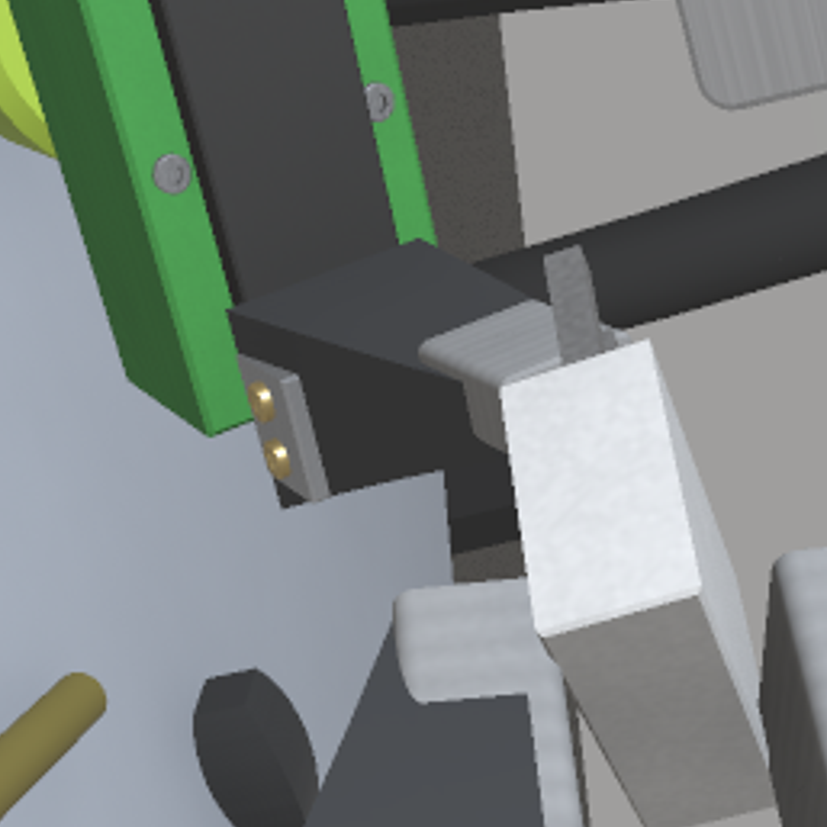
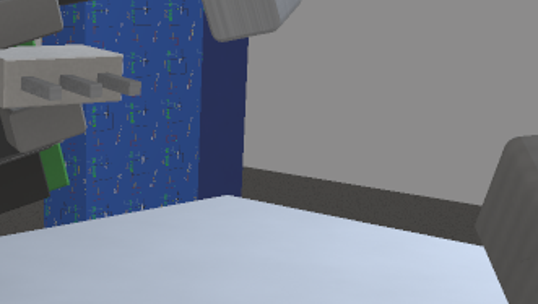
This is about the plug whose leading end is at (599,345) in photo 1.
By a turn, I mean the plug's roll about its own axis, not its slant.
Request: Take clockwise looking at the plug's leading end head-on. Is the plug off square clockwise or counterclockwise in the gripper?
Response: Clockwise
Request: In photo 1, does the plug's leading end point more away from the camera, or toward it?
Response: Away
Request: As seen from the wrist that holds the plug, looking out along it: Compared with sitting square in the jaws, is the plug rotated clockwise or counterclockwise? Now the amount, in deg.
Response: 15.7 degrees counterclockwise
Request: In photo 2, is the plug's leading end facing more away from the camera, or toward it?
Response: Toward
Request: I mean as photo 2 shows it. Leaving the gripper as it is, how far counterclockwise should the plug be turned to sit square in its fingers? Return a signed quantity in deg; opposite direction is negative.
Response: 15.7
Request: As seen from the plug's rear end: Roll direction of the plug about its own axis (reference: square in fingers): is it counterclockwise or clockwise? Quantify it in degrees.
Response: 15.7 degrees counterclockwise
